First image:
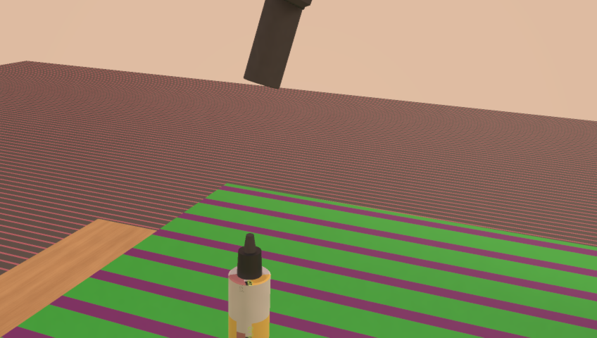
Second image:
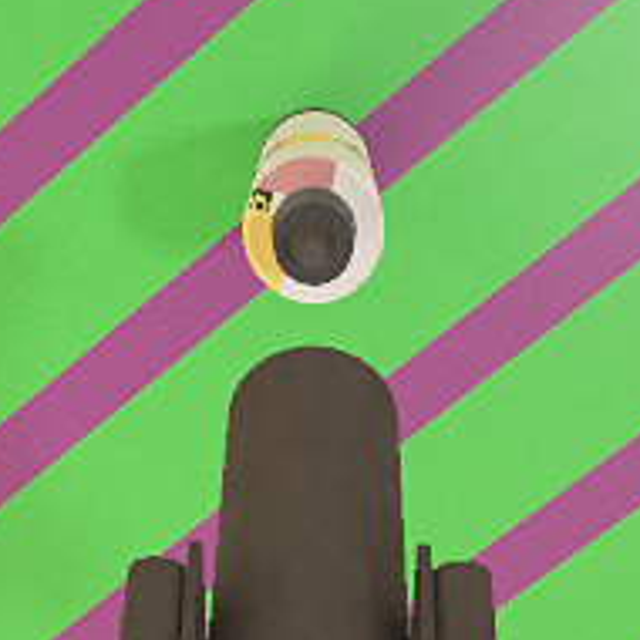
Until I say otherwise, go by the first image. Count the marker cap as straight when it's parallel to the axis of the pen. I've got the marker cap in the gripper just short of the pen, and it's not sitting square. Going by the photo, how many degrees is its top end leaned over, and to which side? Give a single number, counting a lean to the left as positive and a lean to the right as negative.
-15.2°
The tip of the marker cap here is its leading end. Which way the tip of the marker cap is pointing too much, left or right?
It points too much to the left.
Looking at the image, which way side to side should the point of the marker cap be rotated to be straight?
Right
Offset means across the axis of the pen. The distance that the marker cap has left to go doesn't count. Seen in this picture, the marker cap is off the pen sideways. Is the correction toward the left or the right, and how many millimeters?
Toward the left, 3.8 mm
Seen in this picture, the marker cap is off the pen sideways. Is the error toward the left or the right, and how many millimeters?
Toward the right, 3.8 mm
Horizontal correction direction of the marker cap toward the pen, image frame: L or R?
L
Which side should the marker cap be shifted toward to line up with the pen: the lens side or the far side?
the lens side
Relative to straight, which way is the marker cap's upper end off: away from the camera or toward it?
Its upper end is off away from the camera.
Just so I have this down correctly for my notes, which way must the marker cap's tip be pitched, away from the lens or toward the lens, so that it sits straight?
Away
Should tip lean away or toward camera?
away
